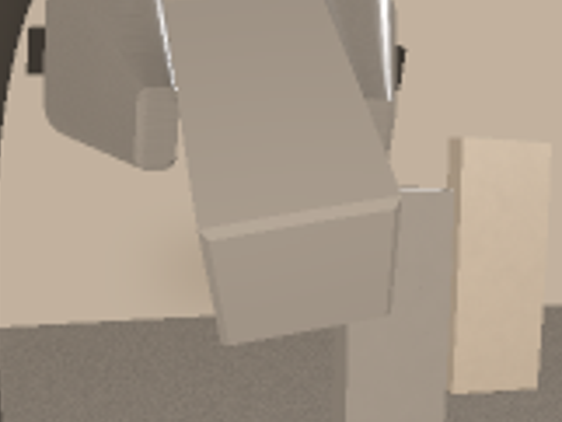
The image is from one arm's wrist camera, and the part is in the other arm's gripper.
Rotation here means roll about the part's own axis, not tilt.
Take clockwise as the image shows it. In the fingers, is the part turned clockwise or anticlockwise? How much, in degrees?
Anticlockwise, 13 degrees
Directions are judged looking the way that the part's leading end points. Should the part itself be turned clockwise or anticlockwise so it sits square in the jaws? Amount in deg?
Anticlockwise, 13 degrees
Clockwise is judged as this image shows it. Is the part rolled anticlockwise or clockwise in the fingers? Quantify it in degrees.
Anticlockwise, 13 degrees
